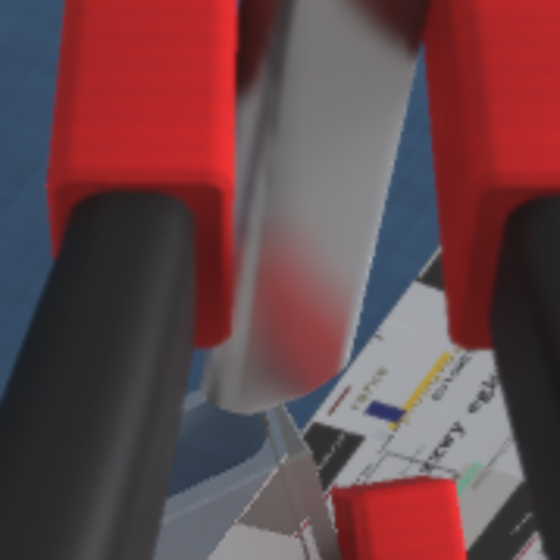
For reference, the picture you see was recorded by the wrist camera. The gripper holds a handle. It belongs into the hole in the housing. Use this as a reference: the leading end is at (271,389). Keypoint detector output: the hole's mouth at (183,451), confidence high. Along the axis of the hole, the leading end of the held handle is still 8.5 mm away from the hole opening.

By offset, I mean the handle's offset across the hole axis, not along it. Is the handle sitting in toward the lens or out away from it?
in
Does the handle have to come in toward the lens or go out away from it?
out
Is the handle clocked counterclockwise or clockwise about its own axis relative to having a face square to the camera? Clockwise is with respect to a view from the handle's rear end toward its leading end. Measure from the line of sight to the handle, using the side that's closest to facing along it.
Counterclockwise
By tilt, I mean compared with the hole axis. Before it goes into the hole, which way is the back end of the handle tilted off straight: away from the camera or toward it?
The back end is tilted 13.5° toward the camera.
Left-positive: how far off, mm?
-8.5 mm
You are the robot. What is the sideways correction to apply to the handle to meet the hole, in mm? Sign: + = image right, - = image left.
-8.5 mm
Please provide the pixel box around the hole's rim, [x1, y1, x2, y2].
[98, 395, 267, 509]
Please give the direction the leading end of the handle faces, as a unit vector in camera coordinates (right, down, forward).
[-0.09, 0.62, 0.78]
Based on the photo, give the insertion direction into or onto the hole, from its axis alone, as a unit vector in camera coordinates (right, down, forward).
[0.18, 0.73, 0.66]
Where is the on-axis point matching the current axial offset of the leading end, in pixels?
(161,390)
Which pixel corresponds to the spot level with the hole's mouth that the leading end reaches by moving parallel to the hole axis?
(289,450)
